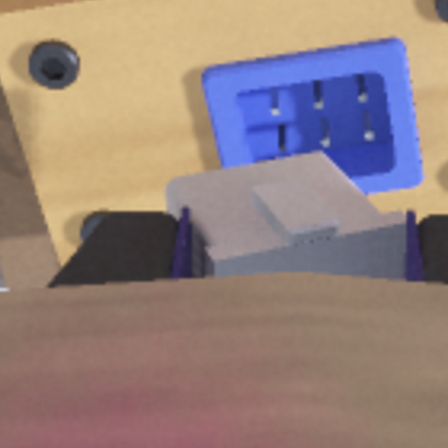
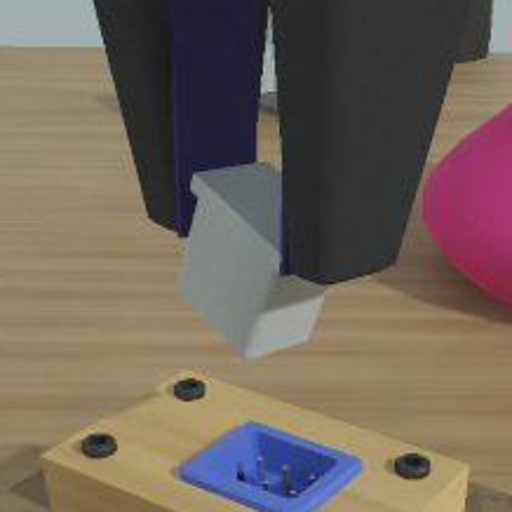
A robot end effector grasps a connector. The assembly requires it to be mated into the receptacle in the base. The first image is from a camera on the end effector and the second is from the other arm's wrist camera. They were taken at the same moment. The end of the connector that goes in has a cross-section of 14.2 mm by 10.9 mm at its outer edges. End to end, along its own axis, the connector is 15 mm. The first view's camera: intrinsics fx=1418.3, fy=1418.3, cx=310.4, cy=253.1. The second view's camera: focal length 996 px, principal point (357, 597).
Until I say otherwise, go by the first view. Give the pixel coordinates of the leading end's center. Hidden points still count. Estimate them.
(248, 221)
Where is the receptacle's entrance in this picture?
(315, 133)
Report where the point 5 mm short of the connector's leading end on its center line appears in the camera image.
(269, 248)
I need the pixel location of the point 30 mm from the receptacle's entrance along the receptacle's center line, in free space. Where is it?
(323, 328)
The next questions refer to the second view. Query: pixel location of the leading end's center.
(242, 314)
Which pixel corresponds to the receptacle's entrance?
(271, 463)
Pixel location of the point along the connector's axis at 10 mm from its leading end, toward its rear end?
(264, 244)
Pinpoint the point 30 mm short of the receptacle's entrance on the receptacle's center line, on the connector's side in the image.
(260, 230)
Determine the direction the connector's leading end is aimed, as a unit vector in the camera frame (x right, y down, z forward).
[-0.35, 0.60, 0.72]
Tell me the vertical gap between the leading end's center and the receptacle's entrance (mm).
17.8 mm
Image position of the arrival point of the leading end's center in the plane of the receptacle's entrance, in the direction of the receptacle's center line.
(249, 441)
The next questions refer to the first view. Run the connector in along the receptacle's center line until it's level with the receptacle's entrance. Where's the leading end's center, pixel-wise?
(251, 116)
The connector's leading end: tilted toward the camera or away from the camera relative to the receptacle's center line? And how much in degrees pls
Away, 6°
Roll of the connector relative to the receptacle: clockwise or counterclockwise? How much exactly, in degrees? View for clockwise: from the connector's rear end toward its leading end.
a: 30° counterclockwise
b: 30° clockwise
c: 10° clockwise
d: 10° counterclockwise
c
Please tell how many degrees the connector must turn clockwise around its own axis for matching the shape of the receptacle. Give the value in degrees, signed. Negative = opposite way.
-10
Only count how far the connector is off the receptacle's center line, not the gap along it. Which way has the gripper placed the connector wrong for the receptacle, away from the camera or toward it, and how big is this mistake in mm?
Toward the camera, 1.8 mm.
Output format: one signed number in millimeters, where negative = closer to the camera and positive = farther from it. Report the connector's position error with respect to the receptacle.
-1.8
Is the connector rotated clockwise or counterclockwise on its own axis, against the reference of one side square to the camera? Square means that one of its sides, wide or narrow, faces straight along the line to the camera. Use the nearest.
Clockwise
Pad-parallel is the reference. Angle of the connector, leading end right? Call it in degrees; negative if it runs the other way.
-22
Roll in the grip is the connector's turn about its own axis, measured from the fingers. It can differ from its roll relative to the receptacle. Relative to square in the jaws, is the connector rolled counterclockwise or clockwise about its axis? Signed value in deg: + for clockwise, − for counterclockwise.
-1
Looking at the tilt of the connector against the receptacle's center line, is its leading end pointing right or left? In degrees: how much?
Left, 21°
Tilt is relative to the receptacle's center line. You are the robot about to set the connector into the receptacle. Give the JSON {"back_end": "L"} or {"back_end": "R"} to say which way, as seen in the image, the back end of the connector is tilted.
{"back_end": "R"}
